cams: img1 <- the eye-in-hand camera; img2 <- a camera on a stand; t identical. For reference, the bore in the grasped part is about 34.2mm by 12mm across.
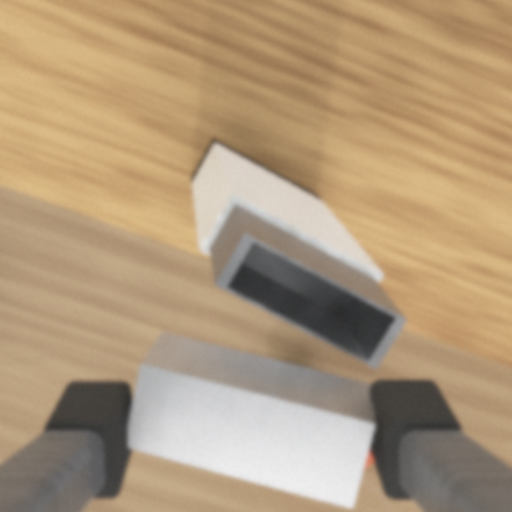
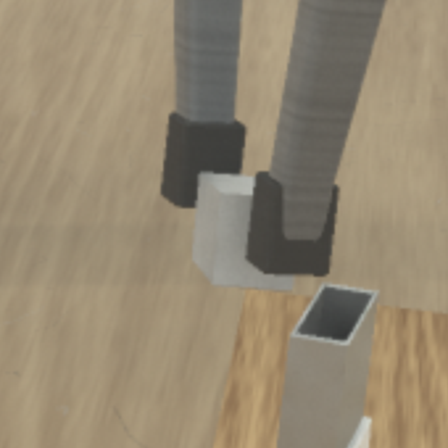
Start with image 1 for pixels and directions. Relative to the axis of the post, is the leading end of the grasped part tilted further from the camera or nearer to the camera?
further
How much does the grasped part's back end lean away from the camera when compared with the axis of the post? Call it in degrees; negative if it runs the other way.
-6
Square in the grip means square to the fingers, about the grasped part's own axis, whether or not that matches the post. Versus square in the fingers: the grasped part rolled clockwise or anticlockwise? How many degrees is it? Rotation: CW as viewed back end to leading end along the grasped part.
13° clockwise
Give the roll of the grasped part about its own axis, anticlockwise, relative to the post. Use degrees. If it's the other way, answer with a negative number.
17
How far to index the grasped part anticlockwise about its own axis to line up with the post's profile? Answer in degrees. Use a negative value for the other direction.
-17
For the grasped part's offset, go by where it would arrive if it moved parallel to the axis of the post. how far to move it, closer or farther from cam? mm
closer, 11.3 mm
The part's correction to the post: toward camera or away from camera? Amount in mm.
Toward camera, 11.3 mm.
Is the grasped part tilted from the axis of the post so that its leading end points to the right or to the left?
right
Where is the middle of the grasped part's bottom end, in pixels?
(256, 394)
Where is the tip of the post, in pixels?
(312, 302)
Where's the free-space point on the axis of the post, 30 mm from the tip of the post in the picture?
(347, 372)
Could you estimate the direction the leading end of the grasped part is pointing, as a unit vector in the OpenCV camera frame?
[0.15, -0.19, 0.97]
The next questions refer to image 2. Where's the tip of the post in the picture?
(335, 313)
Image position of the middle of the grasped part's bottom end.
(240, 275)
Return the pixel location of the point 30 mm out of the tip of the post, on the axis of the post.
(355, 153)
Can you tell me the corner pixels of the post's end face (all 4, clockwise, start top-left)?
(323, 282), (378, 291), (348, 345), (289, 335)
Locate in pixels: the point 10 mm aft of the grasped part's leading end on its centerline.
(245, 220)
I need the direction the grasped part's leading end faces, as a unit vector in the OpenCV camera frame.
[-0.09, 0.99, 0.09]
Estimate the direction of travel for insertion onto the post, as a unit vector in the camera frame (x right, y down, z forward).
[-0.10, 0.95, 0.29]
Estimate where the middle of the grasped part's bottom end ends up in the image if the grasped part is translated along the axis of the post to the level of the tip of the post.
(238, 294)
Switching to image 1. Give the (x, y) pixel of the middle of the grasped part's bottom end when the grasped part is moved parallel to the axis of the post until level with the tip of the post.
(254, 385)
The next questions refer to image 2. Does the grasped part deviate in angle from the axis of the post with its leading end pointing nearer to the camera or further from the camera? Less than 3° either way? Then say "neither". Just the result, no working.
nearer
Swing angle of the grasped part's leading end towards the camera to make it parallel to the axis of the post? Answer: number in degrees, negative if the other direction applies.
-11
